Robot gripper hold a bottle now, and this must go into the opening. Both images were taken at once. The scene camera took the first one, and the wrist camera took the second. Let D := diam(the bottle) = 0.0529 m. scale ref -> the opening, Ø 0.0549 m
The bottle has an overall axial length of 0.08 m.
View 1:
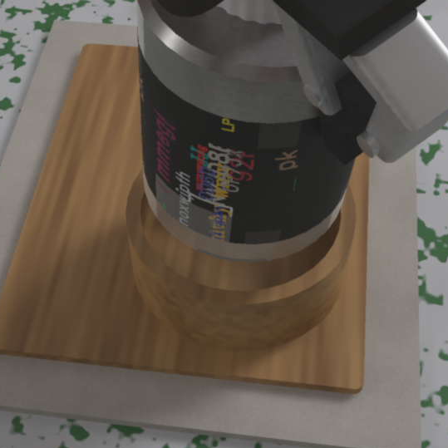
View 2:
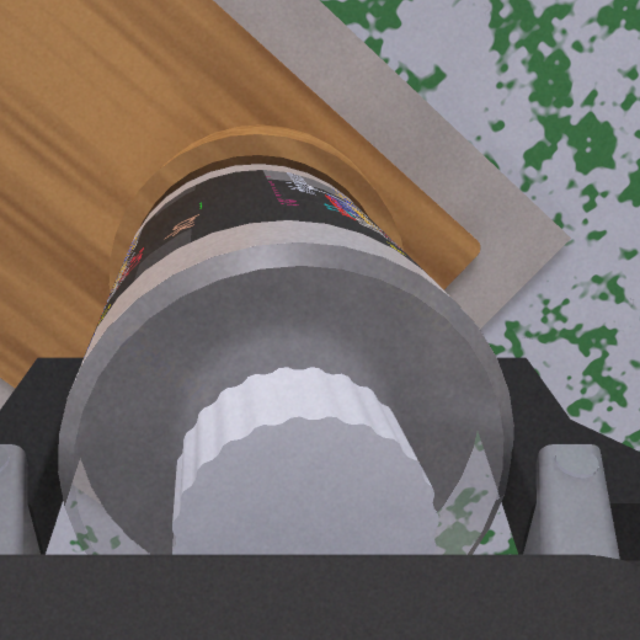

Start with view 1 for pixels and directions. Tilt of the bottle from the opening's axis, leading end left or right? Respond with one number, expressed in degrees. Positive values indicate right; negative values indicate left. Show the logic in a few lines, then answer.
Leading end at [243, 180]
50 mm back along its center line: [260, 42]
If it were straight, that would be at [248, 30]
The difference has a component of 12.4 px right
At about 4.59 px/mm, that's 12.4 / 4.59 = 2.7 mm
Its tail end leans asin(2.7 / 50) = 3° that way, so its leading end points left
Answer: -3
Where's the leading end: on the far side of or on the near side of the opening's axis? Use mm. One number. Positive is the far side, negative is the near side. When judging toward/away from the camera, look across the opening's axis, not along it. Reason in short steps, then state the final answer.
View 1: leading end at [243, 180], opening at [240, 208]
View 2: leading end at [256, 298], opening at [258, 286]
Let g be the gap along the axis, d the offset away from view 1's camera, and s the offset to the right in view 1
s ≈ 0.7 mm
In view 1 it looks 7.2 mm out along the axis: 0.64 g + 0.77 d = 7.2
In view 2 it looks -0.1 mm across the axis (right is positive): -0.87 d + 0.49 s = -0.1
Solving: g = 10.6 mm, d = 0.5 mm
Answer: 0.5
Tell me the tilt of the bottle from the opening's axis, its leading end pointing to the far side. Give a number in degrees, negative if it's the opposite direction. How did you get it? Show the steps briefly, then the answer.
If it were straight, the bottle would be seen about 41° from end-on
It's seen about 37° from end-on
Its tail end leans 41 - 37 = 4° to the near side, so its leading end points to the far side
Answer: 4
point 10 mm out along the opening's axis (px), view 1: [240, 184]
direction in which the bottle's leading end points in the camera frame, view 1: [-0.02, 0.55, 0.84]
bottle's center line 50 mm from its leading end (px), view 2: [279, 407]
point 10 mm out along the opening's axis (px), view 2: [256, 300]
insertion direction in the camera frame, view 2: [0.00, -0.32, 0.95]
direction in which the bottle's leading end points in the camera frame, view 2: [-0.09, -0.32, 0.94]
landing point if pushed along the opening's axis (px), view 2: [258, 283]
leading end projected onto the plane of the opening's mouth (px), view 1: [242, 206]
